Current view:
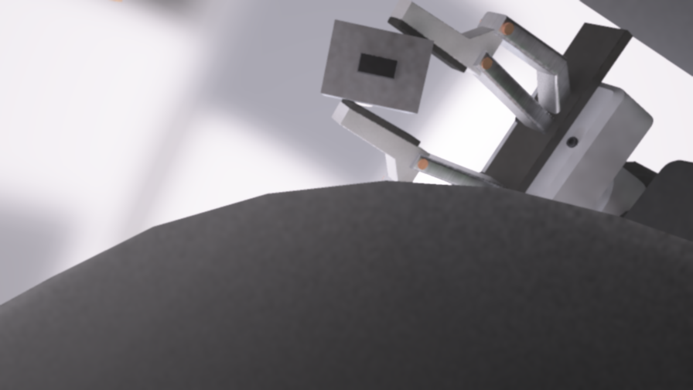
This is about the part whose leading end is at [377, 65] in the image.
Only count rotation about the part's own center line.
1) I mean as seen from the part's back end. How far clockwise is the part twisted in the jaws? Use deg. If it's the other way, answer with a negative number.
+19

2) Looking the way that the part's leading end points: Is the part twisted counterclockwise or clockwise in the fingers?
Clockwise
